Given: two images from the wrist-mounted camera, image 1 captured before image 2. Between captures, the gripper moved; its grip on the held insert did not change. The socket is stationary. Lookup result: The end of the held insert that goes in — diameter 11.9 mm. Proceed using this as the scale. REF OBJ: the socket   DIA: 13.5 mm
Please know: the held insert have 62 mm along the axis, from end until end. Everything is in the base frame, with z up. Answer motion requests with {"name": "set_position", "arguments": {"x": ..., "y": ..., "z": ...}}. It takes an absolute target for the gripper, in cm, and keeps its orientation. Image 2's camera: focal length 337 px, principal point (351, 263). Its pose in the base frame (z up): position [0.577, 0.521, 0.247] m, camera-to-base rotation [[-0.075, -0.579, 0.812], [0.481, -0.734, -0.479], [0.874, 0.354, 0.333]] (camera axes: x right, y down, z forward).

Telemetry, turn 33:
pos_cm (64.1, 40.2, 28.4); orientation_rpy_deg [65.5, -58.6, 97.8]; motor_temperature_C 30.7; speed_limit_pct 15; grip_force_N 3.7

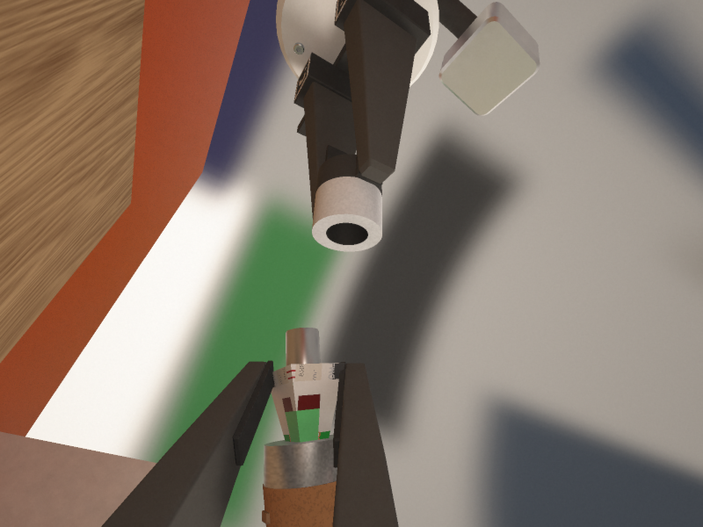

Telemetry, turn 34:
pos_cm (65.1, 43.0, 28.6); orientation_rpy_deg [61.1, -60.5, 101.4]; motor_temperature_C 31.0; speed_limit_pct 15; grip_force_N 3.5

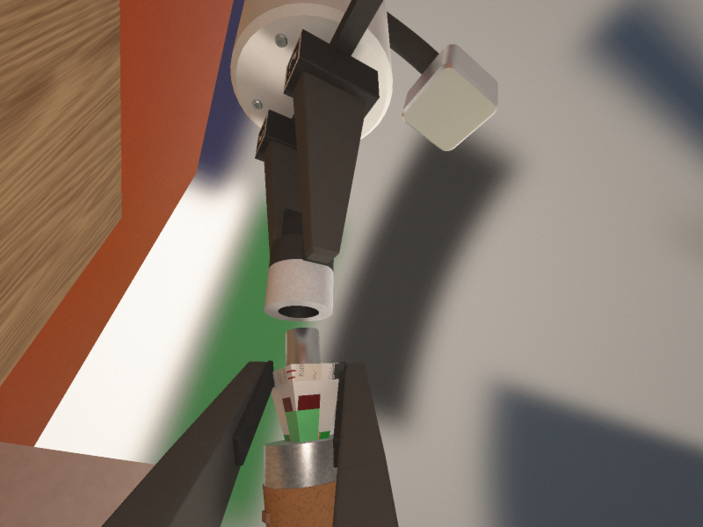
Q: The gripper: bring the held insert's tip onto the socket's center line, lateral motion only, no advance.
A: {"name": "set_position", "arguments": {"x": 64.5, "y": 43.9, "z": 28.1}}

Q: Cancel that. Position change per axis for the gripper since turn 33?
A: (1.0, 2.8, 0.2)

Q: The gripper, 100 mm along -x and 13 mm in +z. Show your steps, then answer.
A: Now at (65.1, 43.0, 28.6)
Move by (-10.0, 0.0, 1.3)
x: 65.1 - 10.0 = 55.1
y: 43.0 + 0.0 = 43.0
z: 28.6 + 1.3 = 29.9
Answer: {"name": "set_position", "arguments": {"x": 55.1, "y": 43.0, "z": 29.9}}
